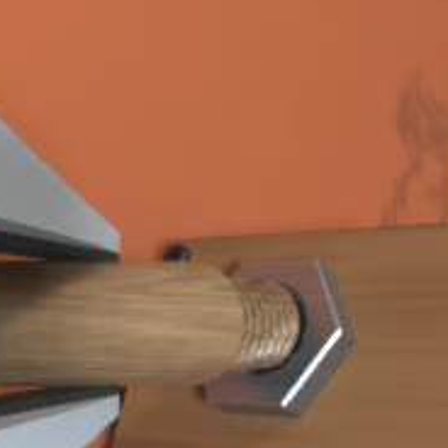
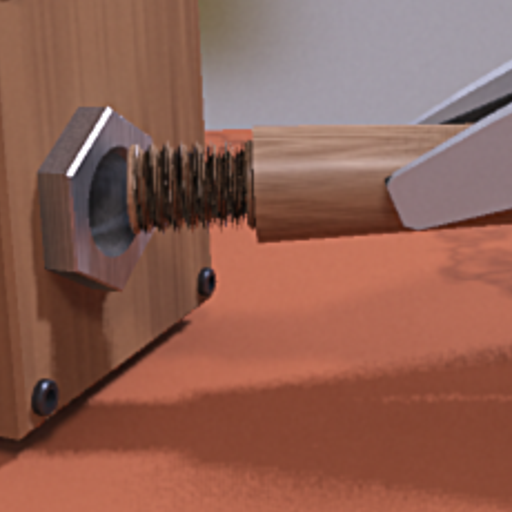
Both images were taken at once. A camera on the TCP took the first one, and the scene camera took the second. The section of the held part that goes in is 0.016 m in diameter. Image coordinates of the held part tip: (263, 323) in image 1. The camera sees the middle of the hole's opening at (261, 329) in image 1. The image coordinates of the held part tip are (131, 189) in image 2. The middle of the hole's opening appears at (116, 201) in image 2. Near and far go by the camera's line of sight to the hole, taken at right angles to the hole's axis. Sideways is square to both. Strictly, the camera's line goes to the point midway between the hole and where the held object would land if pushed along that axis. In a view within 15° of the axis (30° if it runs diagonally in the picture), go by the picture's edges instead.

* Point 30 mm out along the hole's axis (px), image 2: (278, 214)
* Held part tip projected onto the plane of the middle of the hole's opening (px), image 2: (116, 188)
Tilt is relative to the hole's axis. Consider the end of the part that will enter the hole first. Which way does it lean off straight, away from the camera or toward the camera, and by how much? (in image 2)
Toward the camera, 22°
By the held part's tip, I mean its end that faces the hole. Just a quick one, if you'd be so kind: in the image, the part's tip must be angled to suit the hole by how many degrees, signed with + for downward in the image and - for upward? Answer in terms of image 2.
-7°
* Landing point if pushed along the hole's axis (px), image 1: (271, 330)
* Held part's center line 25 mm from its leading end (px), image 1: (177, 323)
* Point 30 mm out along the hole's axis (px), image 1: (166, 257)
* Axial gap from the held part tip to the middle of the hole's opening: 3.0 mm
